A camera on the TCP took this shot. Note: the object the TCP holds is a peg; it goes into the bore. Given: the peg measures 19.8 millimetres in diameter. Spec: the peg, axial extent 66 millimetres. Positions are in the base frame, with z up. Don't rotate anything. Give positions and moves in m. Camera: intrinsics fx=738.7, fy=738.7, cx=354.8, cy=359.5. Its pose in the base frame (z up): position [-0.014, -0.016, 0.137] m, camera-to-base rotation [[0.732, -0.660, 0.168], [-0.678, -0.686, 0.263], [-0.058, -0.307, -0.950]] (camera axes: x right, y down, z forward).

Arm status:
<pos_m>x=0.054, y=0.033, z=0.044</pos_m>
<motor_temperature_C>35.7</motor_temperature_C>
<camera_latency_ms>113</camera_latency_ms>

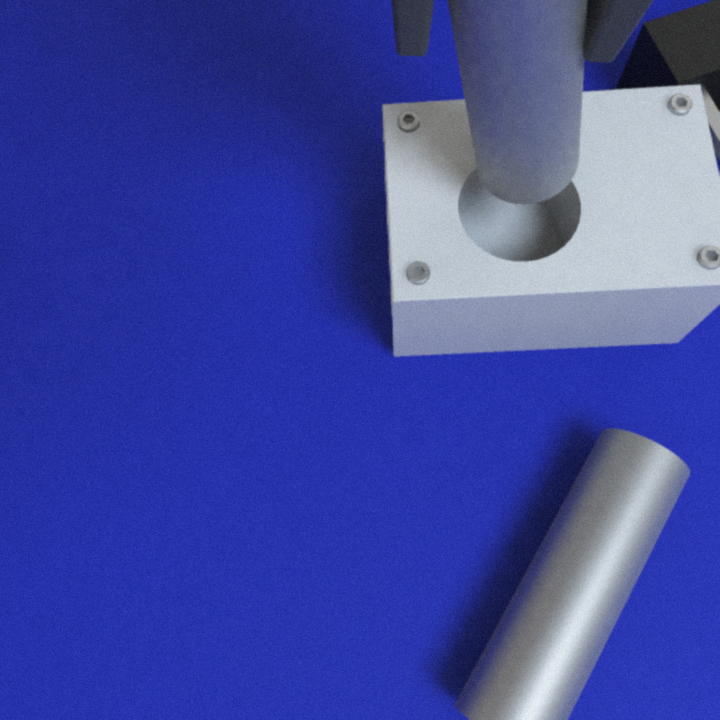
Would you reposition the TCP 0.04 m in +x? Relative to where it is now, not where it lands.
x=0.040, y=0.000, z=0.000
